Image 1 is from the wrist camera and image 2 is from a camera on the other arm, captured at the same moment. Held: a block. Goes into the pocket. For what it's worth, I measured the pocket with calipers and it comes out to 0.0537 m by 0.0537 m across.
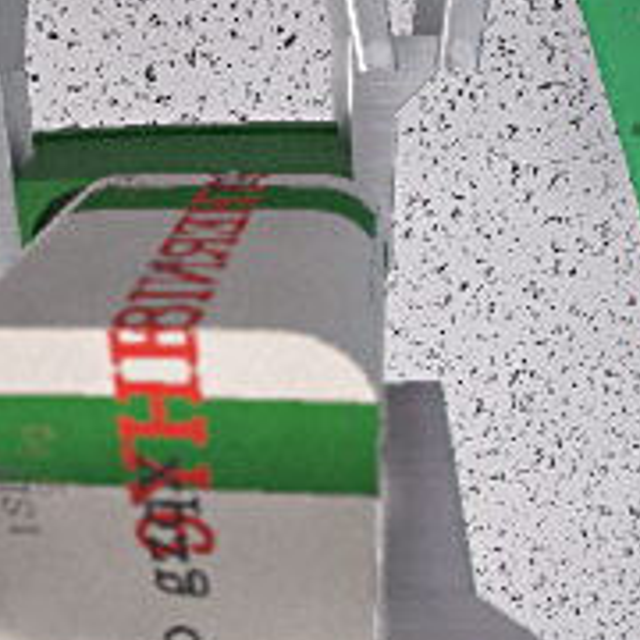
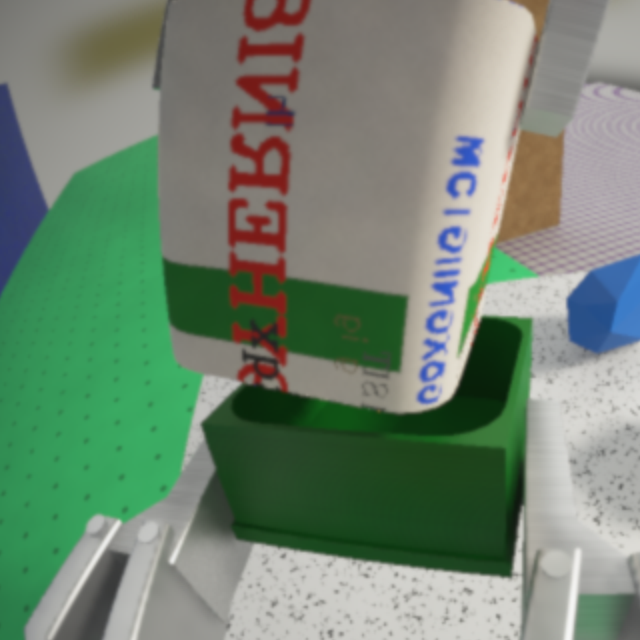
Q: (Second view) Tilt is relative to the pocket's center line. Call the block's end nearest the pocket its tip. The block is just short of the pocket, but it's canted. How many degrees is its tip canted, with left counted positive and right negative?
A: +9°
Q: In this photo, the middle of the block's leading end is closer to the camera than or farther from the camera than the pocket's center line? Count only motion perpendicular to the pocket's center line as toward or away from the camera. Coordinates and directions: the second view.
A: closer
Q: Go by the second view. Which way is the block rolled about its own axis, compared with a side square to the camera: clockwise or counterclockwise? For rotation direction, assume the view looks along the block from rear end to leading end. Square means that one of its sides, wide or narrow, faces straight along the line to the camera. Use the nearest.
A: clockwise
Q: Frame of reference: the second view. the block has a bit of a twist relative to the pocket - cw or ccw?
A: ccw
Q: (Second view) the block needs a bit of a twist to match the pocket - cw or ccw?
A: cw
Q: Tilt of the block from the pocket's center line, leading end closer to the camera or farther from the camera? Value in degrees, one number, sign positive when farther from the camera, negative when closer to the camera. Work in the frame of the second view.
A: 6
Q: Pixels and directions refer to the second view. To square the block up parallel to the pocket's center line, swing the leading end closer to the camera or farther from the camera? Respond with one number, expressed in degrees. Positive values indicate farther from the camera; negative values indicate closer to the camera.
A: -6
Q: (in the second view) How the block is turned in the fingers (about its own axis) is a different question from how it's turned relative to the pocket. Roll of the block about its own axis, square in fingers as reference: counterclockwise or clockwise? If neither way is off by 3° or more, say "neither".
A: clockwise
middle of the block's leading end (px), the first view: (227, 324)
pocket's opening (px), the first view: (188, 325)
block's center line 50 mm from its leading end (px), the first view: (161, 501)
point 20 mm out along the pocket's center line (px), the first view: (186, 382)
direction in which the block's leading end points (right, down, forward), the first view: [0.01, -0.55, 0.84]
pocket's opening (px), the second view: (386, 359)
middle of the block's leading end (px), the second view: (339, 321)
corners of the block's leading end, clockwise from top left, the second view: (151, 363), (282, 262), (487, 297), (444, 425)
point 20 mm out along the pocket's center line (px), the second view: (378, 265)
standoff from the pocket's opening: 1.0 cm
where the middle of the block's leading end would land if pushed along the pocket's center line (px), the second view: (346, 369)
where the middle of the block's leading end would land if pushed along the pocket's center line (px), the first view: (226, 297)
